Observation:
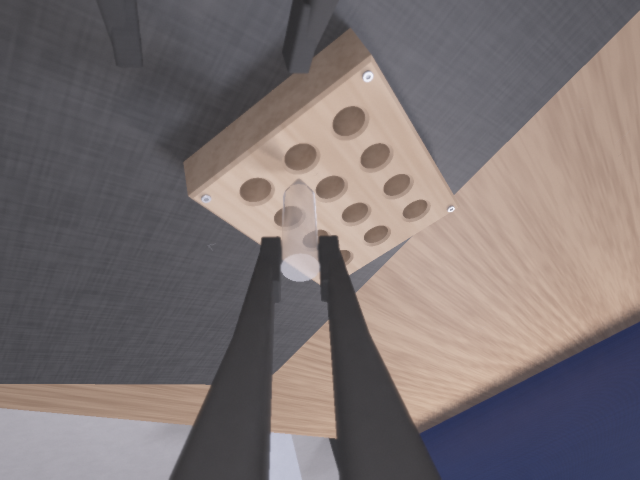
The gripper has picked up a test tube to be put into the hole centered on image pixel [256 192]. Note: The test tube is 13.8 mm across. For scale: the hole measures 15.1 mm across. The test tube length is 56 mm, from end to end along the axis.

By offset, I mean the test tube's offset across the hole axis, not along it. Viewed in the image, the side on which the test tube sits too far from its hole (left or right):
Right
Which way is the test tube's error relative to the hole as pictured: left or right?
Right
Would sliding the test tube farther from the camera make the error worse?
No
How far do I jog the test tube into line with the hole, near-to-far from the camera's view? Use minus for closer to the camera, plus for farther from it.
+4.2 mm
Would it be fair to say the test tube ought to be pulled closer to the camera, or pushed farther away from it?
pushed
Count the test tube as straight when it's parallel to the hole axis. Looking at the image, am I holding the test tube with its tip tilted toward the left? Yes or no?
No
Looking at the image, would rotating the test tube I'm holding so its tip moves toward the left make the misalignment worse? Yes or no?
No
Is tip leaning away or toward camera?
away
